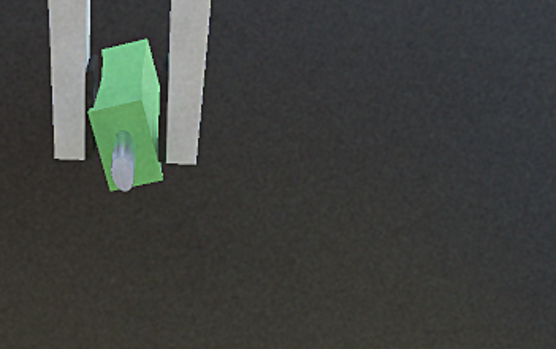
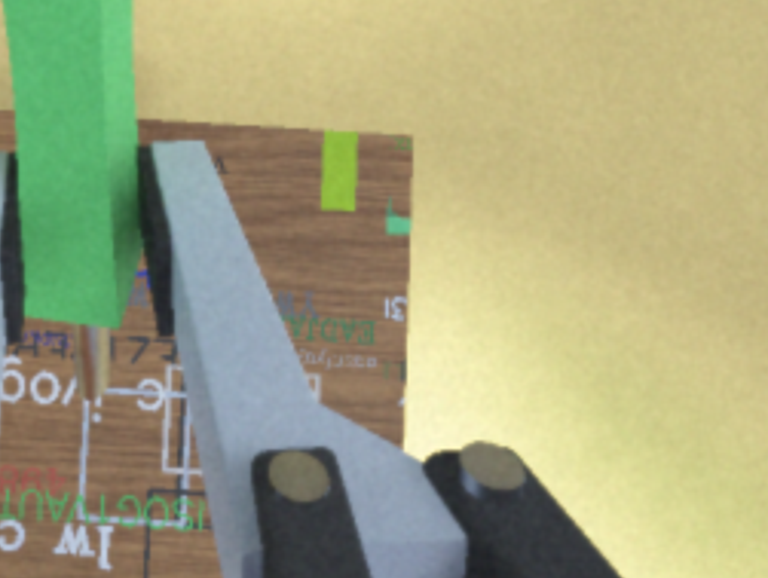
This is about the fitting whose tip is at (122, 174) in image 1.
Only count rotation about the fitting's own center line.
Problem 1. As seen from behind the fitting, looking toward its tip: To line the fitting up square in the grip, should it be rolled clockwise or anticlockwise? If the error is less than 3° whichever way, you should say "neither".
anticlockwise

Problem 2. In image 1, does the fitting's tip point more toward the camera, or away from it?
toward
